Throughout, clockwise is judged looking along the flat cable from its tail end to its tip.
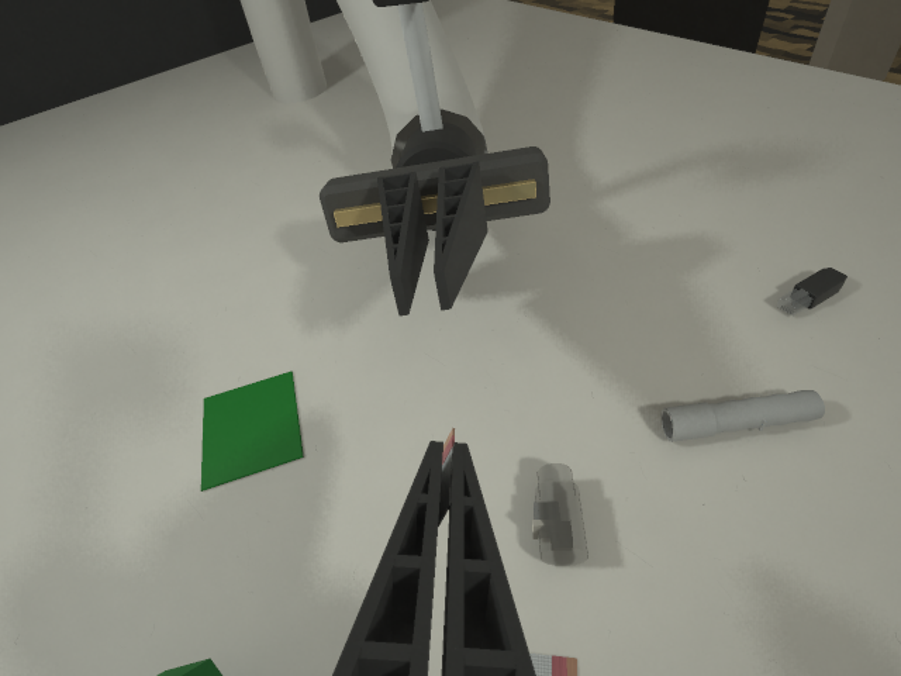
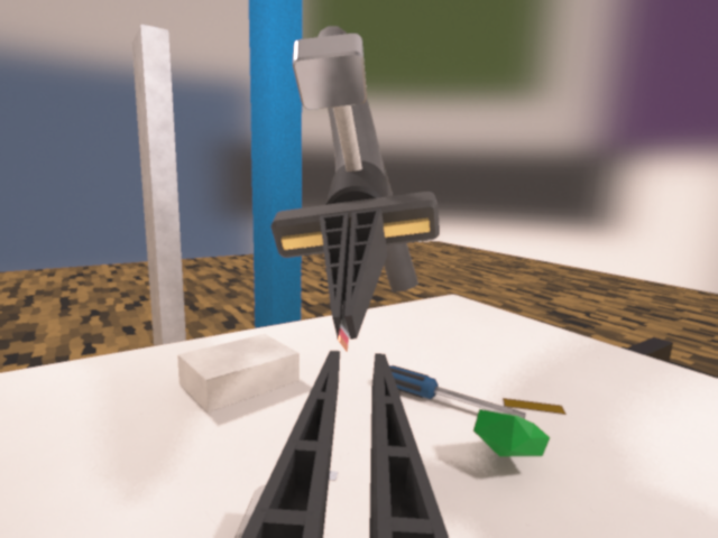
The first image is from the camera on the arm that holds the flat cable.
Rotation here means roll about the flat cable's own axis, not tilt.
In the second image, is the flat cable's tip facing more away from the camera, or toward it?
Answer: Toward
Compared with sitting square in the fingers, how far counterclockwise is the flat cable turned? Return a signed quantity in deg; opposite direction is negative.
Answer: -20
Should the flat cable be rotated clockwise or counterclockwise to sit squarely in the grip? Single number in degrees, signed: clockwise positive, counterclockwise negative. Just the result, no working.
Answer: -20
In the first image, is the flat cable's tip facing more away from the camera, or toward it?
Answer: Away
